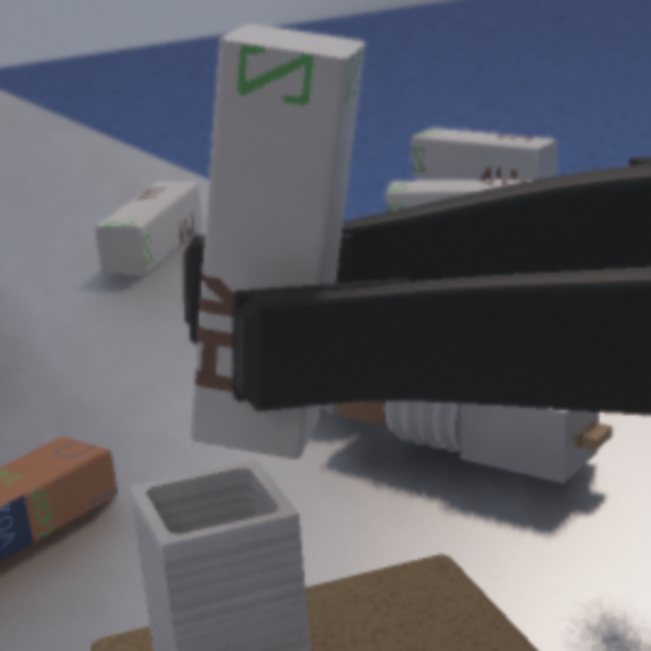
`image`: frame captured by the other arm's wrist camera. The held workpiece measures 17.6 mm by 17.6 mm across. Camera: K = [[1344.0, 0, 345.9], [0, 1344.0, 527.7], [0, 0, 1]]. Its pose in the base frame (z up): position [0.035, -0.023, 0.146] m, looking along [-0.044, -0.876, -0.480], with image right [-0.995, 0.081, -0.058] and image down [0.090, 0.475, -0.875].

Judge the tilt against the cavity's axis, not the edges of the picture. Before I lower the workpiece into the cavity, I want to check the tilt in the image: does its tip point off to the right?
No

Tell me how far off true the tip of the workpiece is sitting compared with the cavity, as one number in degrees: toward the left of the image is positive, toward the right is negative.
10°

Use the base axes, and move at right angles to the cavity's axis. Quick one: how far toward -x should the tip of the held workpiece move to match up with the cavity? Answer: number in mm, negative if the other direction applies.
-8.8

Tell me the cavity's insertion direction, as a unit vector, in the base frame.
[0.00, 0.00, -1.00]

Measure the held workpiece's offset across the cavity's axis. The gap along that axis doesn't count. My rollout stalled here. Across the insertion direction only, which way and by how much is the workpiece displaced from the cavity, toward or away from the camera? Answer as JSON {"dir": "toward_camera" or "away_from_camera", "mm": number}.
{"dir": "toward_camera", "mm": 7.4}

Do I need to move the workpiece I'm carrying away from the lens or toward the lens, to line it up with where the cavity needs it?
I need to move it away from the lens.

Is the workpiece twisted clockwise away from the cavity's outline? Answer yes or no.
Yes

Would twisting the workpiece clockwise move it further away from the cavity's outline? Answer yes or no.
Yes

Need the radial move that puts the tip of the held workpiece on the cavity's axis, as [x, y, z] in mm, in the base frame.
[8.8, -7.1, 0.0]

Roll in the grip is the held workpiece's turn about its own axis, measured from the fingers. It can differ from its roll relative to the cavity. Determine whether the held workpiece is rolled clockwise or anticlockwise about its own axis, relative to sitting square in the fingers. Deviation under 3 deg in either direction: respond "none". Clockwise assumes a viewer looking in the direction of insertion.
clockwise

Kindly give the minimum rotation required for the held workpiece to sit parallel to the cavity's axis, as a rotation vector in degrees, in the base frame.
[0, 10, 0]

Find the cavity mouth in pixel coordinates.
(211, 499)

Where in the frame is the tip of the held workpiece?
(256, 429)

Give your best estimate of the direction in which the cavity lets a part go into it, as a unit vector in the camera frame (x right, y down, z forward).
[0.06, 0.88, 0.48]

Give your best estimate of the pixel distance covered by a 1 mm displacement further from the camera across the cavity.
2.7

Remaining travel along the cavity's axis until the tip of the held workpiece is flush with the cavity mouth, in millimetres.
15.5 mm

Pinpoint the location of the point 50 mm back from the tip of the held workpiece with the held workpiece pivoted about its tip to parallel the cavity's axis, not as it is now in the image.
(224, 107)

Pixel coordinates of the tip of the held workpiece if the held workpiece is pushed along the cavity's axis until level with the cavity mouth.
(264, 514)
